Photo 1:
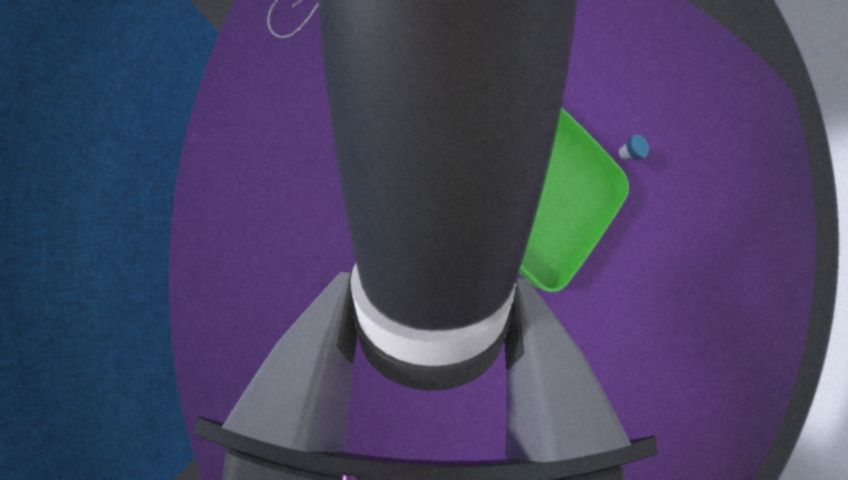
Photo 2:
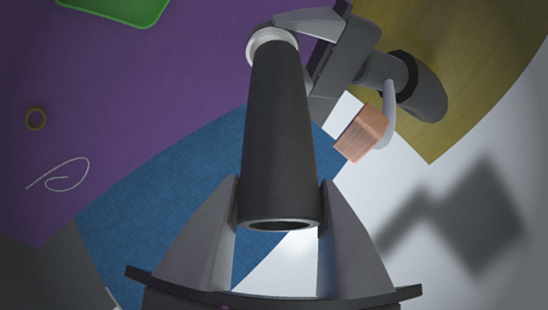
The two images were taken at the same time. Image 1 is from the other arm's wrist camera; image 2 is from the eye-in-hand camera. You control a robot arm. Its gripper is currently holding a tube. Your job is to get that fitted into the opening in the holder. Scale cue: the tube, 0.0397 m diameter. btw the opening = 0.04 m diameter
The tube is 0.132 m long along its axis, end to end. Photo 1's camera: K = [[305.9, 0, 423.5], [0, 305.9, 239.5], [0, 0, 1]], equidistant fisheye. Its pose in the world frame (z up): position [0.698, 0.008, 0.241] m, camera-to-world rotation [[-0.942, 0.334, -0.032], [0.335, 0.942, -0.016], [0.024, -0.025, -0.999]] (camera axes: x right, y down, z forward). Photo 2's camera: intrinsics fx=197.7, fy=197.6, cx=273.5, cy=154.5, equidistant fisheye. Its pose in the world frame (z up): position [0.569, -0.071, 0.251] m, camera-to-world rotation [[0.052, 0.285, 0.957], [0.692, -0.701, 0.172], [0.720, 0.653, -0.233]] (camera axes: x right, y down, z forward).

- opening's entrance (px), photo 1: (433, 273)
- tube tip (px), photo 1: (437, 262)
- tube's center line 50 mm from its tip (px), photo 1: (446, 47)
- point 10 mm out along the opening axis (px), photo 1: (434, 244)
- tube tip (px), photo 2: (276, 59)
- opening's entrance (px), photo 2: (271, 54)
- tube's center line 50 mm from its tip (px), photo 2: (277, 99)
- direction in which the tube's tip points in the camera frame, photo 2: [0.00, -0.87, 0.50]
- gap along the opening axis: 8.0 mm
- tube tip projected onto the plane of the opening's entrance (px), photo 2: (277, 55)
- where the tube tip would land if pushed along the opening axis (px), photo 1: (436, 285)
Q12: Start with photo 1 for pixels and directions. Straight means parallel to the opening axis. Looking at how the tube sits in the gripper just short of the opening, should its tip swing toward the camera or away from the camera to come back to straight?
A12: Its tip should swing 5° toward the camera.
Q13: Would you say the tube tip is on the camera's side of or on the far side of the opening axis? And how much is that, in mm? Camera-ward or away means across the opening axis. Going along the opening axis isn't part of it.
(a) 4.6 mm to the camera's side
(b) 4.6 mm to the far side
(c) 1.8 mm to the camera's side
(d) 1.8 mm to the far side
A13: a
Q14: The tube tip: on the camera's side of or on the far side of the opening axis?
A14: camera's side
